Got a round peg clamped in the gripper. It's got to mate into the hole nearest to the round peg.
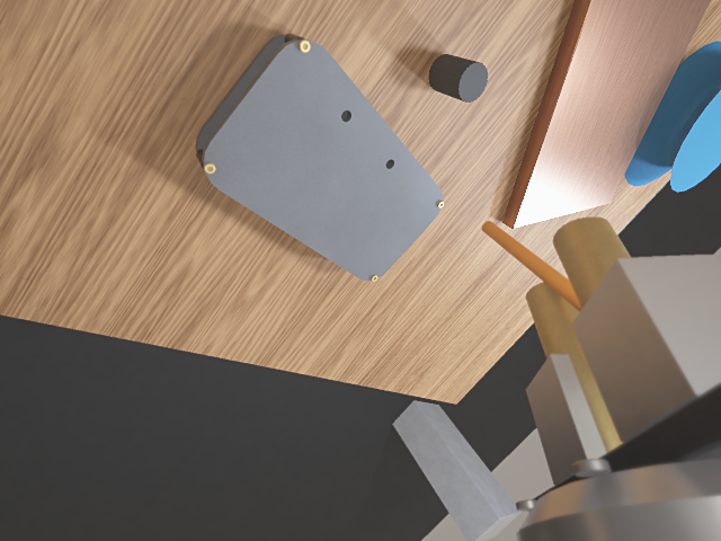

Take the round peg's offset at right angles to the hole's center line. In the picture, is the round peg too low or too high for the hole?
It's too high in the picture.

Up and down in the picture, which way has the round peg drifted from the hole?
Up

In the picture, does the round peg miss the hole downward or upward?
It misses upward in the picture.

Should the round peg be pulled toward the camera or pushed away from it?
pushed

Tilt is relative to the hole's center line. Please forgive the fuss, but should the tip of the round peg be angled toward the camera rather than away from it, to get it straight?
Yes

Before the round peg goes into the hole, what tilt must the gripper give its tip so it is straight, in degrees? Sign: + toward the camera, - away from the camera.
+19°

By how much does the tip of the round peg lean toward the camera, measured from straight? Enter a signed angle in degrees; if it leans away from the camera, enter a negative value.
-19°
